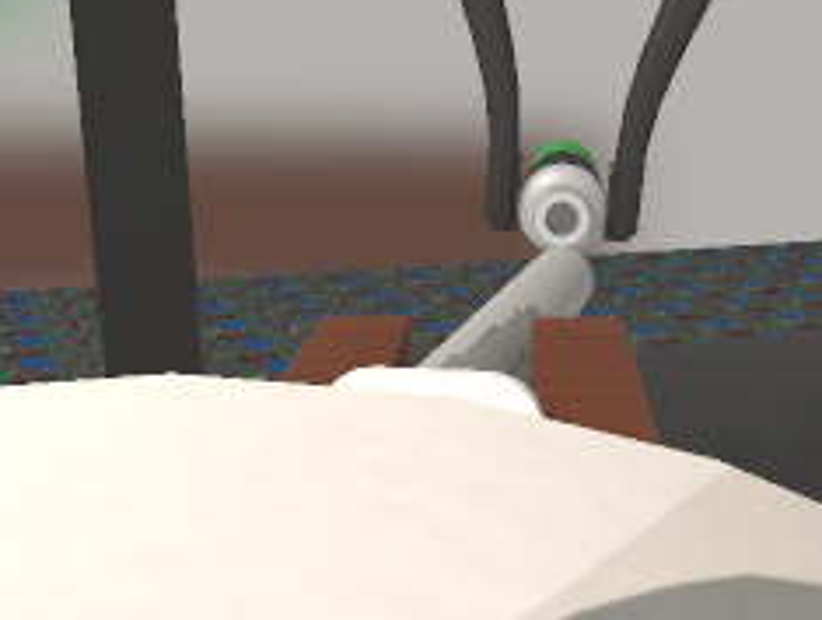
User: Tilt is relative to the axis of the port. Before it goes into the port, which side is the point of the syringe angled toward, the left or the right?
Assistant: It's angled toward the right.

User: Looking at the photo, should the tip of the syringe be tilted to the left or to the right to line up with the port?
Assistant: To the left.

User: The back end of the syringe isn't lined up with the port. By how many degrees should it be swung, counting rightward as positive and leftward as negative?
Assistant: +8°

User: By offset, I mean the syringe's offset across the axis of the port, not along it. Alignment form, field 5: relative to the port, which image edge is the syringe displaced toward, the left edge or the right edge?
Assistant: Right edge

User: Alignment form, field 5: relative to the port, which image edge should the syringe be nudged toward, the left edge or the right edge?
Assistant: Left edge

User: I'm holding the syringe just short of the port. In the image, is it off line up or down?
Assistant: down
